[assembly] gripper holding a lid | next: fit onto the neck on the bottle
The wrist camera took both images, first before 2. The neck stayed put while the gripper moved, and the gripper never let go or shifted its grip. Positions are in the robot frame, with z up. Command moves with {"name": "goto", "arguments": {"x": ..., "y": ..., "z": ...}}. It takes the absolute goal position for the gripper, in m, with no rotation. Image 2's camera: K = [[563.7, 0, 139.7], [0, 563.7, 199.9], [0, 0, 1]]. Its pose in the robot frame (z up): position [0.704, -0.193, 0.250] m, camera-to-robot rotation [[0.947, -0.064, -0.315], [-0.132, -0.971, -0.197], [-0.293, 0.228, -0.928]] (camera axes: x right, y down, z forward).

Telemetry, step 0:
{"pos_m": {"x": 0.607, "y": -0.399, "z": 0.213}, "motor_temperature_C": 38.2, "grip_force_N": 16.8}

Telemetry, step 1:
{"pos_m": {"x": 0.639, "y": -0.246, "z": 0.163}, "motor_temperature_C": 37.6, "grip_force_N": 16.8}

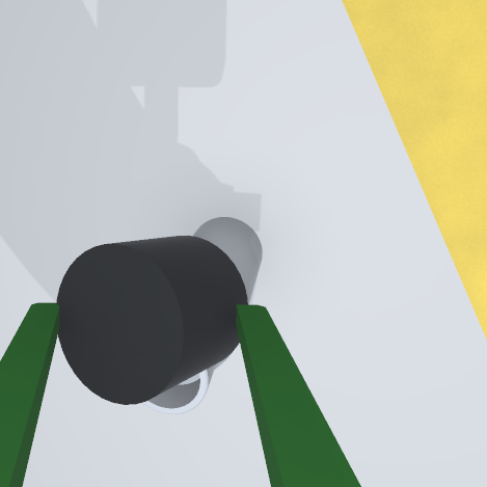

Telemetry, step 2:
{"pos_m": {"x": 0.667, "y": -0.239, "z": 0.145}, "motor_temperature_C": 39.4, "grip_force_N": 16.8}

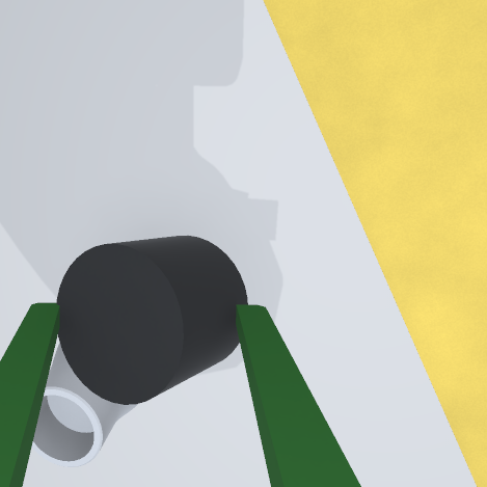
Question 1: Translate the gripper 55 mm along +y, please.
{"name": "goto", "arguments": {"x": 0.667, "y": -0.184, "z": 0.145}}
